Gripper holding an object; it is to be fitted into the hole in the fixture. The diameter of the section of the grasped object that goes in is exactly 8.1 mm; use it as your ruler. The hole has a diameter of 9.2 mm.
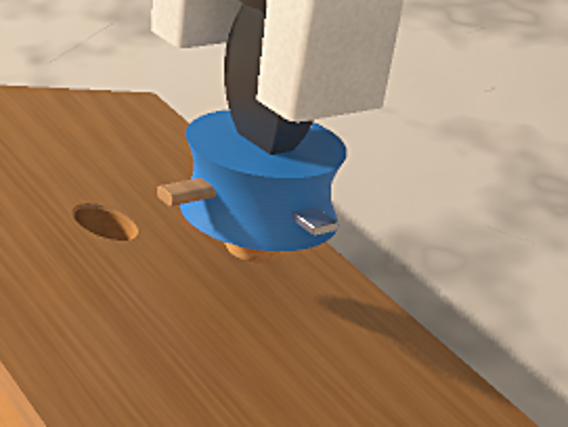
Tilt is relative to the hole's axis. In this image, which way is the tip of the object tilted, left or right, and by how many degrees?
Right, 12 degrees
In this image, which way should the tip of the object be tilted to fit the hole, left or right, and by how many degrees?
Left, 12 degrees
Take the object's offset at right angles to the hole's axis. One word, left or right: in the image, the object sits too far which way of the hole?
right
